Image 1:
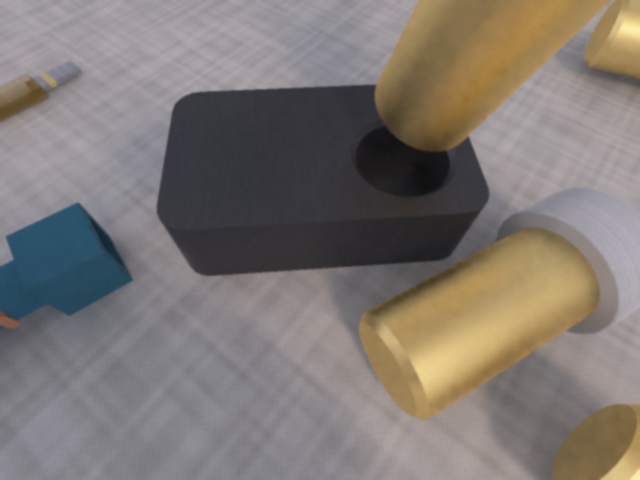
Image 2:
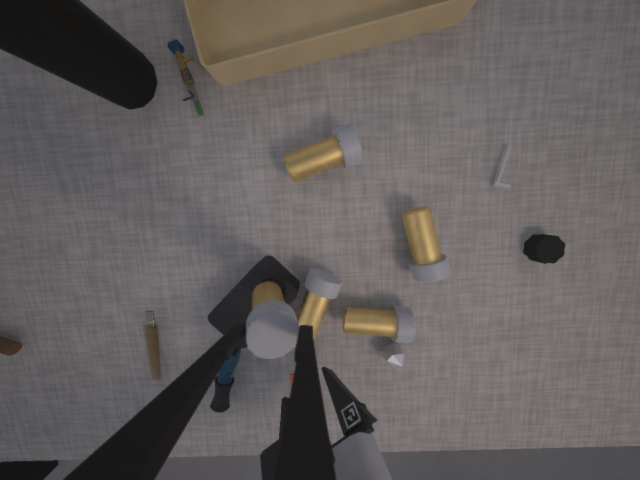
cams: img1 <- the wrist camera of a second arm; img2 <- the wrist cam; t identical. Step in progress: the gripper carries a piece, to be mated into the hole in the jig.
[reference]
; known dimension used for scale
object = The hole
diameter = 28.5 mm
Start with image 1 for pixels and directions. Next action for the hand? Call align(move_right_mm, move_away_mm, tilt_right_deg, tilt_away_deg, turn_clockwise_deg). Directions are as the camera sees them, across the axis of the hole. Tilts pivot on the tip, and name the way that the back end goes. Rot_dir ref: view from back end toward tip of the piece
align(-1.1, -4.3, -14, 10, 0)
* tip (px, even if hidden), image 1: (421, 108)
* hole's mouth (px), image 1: (403, 154)
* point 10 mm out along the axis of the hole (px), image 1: (411, 129)
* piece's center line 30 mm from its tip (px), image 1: (490, 16)
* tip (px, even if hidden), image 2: (267, 294)
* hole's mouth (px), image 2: (271, 293)
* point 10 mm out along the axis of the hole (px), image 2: (268, 297)
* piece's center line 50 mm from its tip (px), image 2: (271, 320)
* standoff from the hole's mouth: 13.8 mm
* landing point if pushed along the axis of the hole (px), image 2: (270, 289)
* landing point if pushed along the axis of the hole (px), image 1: (410, 145)
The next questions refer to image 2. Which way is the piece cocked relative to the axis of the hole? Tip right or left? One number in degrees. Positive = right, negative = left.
-17
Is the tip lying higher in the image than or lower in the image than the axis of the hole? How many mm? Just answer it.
higher, 4.4 mm
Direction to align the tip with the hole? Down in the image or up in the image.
down
